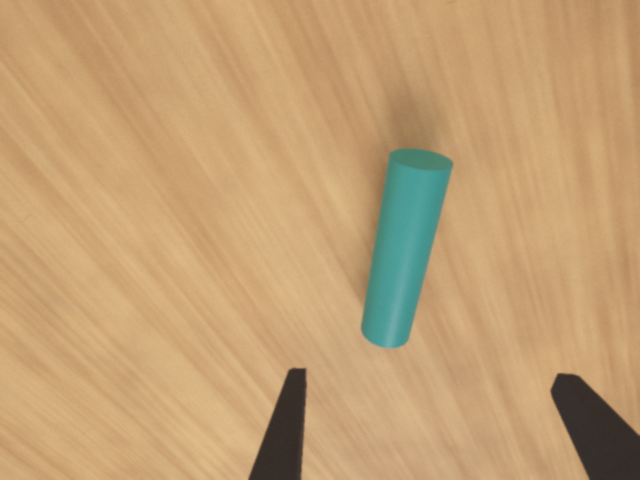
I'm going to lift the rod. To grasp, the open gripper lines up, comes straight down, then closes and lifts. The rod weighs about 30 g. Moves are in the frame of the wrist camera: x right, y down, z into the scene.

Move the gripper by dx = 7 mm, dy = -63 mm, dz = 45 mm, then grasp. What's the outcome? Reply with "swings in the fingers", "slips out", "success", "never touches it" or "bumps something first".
success

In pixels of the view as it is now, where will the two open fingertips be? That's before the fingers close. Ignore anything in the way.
(329, 169) and (503, 171)
